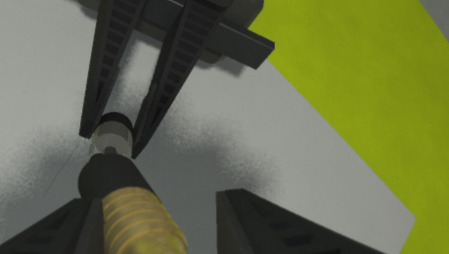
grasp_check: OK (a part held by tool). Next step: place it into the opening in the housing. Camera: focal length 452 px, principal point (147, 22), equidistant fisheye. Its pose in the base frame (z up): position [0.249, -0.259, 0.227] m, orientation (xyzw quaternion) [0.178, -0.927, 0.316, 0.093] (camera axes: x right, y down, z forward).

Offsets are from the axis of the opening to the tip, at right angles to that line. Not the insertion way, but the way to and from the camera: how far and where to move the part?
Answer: 19.1 mm farther from the camera
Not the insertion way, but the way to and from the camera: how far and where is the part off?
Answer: 19.1 mm too close to the camera
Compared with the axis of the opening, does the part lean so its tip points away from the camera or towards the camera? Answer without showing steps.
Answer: Away
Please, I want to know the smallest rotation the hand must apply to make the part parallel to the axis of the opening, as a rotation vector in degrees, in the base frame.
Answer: [-9, 10, -10]
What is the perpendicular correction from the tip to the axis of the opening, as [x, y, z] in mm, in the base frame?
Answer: [-6.5, 12.7, -13.0]
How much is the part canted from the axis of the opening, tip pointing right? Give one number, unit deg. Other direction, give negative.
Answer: -16
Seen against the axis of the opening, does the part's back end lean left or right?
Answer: Right
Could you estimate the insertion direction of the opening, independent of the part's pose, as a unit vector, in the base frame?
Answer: [0.00, -0.71, -0.70]
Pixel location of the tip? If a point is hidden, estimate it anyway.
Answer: (98, 161)
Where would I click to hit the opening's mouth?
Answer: (110, 153)
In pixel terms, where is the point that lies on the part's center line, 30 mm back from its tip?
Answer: (131, 224)
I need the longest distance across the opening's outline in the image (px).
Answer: 15 px
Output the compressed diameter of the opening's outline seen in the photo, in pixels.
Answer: 13 px
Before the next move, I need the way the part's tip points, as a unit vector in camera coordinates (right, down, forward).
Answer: [-0.29, -0.09, 0.95]
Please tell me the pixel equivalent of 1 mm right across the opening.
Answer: 2.9
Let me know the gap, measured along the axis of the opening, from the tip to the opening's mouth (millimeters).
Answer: 47.2 mm
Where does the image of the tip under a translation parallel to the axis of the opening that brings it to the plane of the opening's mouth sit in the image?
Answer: (112, 101)
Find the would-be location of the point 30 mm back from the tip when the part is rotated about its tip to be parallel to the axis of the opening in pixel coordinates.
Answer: (82, 232)
